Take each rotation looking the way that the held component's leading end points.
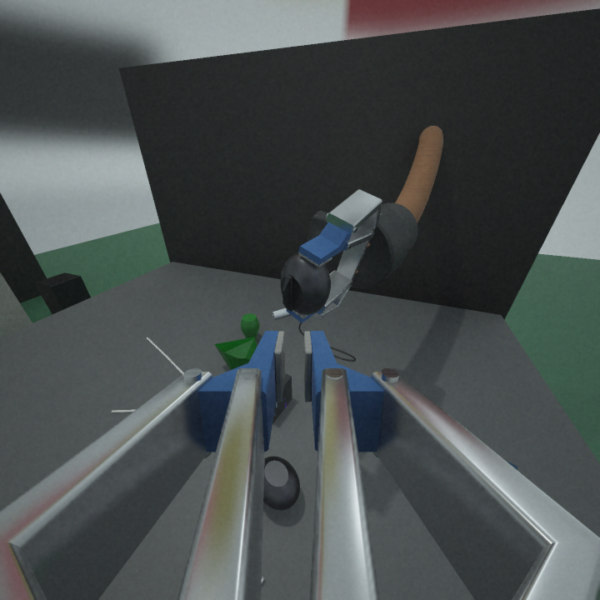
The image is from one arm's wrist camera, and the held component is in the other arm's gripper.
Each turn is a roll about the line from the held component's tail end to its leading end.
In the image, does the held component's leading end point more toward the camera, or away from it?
Toward
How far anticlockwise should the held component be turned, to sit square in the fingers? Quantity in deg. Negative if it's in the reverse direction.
15
